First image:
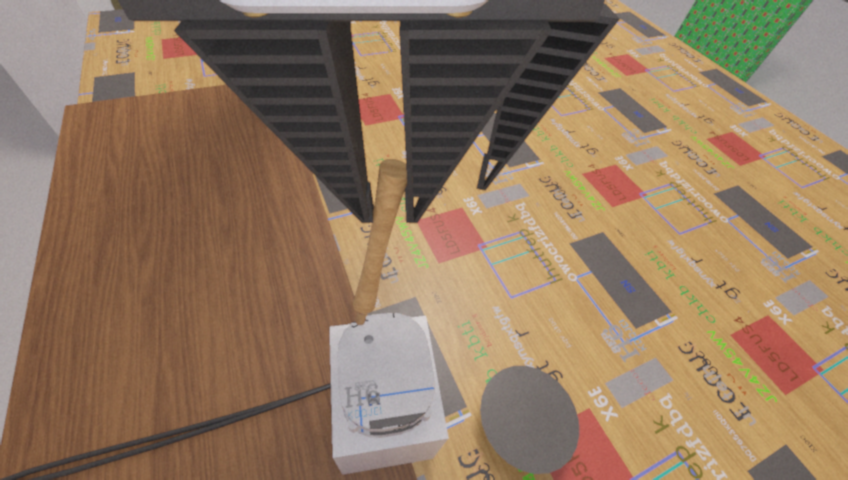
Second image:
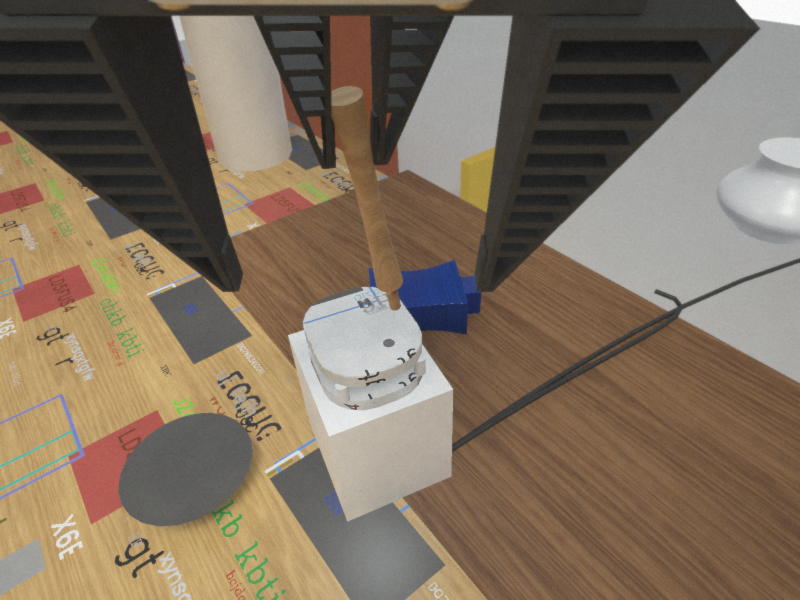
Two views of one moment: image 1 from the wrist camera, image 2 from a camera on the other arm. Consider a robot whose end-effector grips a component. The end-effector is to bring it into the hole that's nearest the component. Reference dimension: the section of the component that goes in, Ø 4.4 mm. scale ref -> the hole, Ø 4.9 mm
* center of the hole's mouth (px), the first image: (368, 339)
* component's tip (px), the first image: (360, 321)
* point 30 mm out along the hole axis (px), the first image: (367, 312)
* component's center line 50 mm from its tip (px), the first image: (376, 250)
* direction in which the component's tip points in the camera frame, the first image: [-0.23, 0.70, 0.67]
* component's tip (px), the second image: (395, 306)
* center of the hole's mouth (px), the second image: (388, 342)
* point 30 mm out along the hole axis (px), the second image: (384, 285)
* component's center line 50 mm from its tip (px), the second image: (371, 207)
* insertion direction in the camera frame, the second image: [0.05, 0.77, 0.63]
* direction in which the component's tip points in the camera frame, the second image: [0.15, 0.64, 0.75]
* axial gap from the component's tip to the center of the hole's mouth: 19.2 mm
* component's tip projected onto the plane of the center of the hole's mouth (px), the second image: (397, 342)
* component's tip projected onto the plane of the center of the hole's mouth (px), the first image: (361, 337)
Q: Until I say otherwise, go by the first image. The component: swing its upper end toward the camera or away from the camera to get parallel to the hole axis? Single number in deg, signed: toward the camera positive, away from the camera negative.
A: 7
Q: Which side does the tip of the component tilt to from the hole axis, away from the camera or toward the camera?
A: toward
